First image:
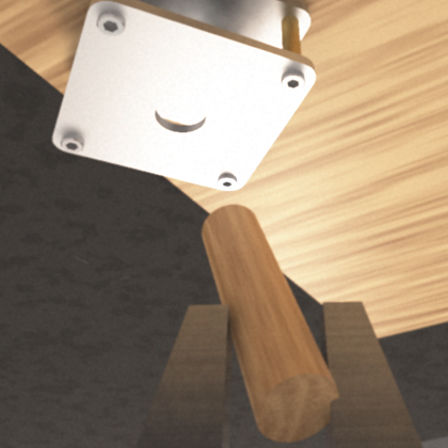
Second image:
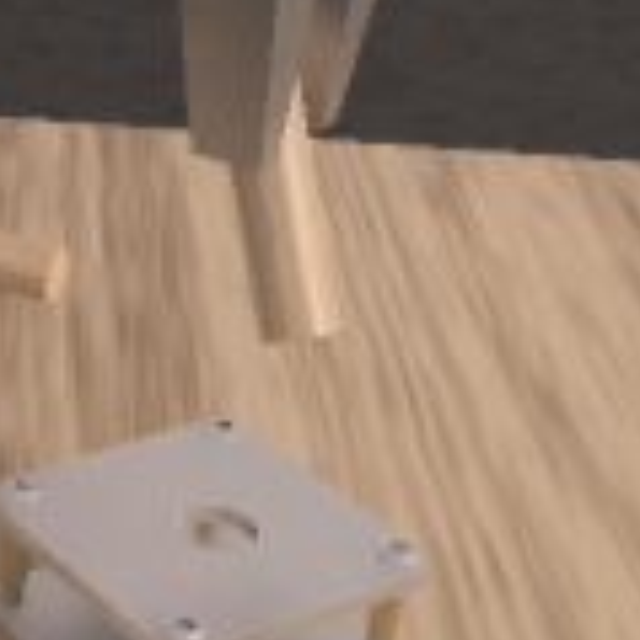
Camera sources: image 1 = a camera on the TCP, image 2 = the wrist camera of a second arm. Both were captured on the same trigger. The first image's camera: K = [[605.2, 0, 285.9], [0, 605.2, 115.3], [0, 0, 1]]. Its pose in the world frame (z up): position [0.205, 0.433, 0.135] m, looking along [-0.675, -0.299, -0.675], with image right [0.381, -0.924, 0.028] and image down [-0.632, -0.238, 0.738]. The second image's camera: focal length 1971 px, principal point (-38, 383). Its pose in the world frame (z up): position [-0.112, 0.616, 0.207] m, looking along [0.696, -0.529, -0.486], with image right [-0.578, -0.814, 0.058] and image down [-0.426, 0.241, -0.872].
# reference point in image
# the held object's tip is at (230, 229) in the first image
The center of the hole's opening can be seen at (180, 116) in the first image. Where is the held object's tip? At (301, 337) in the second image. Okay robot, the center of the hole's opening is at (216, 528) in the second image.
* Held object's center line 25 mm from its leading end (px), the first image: (254, 294)
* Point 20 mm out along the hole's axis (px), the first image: (173, 177)
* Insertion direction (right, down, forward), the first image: [-0.03, -0.74, 0.67]
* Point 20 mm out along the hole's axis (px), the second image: (231, 427)
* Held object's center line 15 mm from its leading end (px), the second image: (285, 248)
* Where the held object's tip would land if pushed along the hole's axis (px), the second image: (274, 501)
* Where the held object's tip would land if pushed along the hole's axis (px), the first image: (234, 126)
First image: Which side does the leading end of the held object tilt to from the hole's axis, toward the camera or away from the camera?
Away
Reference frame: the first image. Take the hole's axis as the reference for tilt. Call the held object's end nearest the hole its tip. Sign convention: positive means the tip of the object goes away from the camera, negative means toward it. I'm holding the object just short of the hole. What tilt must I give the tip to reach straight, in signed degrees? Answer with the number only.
-28
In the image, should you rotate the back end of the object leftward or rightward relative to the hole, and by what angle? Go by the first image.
Leftward, 11°
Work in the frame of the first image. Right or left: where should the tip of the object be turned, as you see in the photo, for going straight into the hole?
right
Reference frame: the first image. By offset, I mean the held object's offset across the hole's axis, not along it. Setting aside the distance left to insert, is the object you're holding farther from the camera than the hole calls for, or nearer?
Farther
